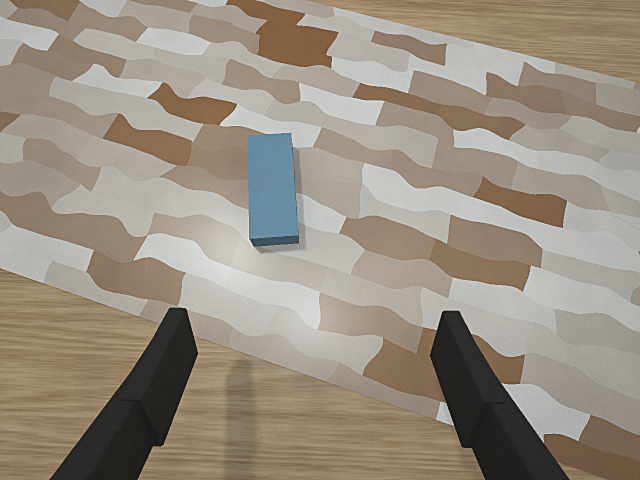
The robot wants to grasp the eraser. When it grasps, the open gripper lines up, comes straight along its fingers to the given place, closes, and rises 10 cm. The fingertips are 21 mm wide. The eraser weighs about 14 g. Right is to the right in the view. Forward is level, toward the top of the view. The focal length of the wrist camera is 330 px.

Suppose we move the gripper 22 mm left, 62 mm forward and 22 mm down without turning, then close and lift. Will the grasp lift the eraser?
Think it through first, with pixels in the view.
Open fingertips: (178, 199) and (359, 201)
Their height above the table: 18 mm
Way in: clear.
The fingers overlap it by 4 mm from their tips.
Width at the pads: 23 mm
Once gripped, the pads press on it about 5° from head-on.
Weight: about 14 g
Center of mass: (272, 188)
The pads can hold that.
Answer: Yes
